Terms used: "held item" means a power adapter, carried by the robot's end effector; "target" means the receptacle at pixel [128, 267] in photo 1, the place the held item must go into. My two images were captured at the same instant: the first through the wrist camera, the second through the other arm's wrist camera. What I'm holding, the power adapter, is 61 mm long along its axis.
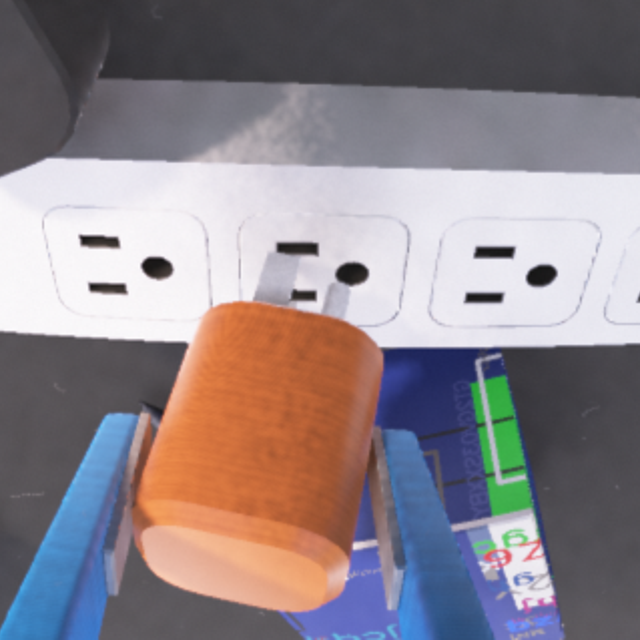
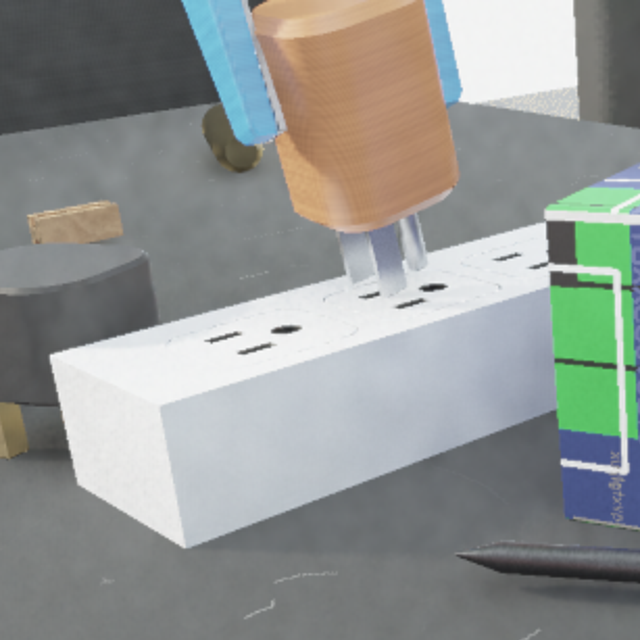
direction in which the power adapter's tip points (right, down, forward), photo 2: [0.16, 0.82, 0.55]
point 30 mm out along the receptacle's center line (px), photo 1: (101, 383)
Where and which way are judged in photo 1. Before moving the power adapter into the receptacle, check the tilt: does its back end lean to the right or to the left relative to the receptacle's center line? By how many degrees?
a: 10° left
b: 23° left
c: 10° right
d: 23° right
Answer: a
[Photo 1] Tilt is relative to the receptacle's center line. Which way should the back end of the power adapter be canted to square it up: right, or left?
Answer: It should be canted right.
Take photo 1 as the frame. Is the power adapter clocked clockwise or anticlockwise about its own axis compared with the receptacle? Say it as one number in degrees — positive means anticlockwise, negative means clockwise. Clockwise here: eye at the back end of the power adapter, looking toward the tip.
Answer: -3
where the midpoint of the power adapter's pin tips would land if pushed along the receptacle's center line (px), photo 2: (399, 295)
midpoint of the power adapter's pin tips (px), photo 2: (397, 277)
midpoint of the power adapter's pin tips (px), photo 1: (309, 283)
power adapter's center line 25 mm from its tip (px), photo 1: (282, 386)
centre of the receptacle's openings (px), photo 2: (262, 336)
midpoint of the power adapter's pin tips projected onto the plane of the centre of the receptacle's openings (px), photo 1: (309, 268)
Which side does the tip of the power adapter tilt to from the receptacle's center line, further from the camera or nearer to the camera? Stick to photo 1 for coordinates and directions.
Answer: nearer
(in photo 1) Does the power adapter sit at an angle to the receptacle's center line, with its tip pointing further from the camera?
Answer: no
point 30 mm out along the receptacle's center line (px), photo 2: (239, 190)
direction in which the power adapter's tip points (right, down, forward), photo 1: [0.16, -0.61, 0.78]
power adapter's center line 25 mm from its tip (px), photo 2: (371, 169)
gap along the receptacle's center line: 4.1 mm
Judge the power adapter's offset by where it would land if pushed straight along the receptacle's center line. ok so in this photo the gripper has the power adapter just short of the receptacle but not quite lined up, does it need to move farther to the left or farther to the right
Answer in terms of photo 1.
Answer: farther to the left
